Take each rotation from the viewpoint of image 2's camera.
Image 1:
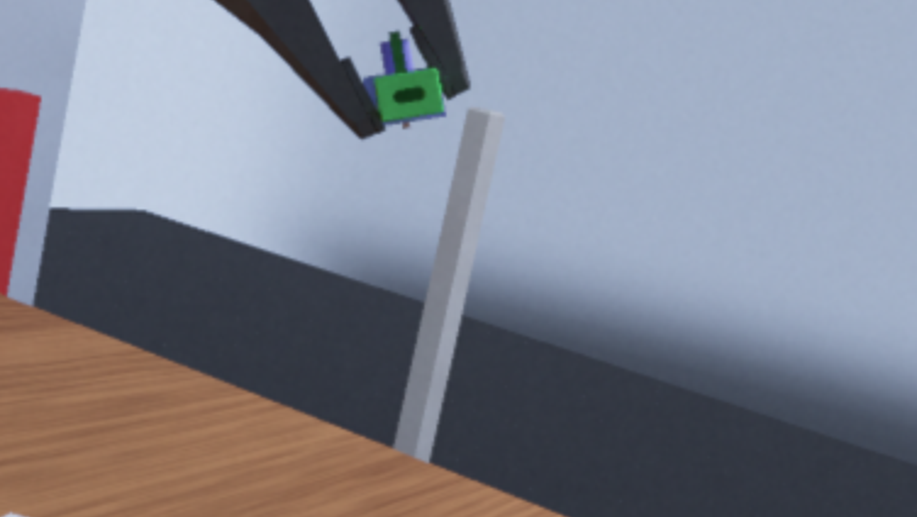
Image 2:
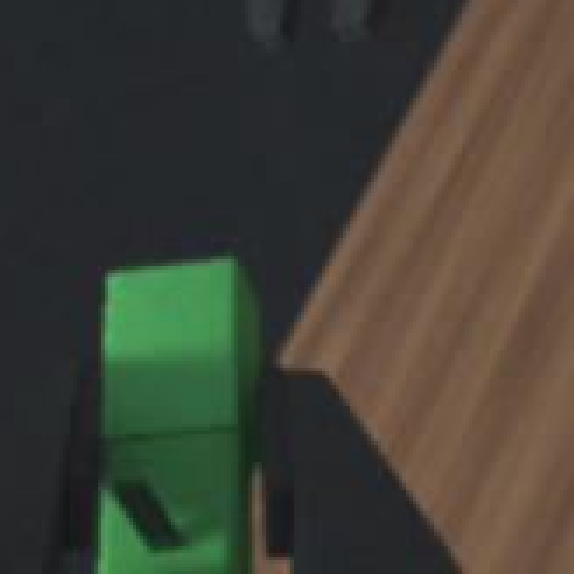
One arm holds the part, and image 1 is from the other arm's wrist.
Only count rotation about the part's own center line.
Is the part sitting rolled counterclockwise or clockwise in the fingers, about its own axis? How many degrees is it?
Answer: Counterclockwise, 16°
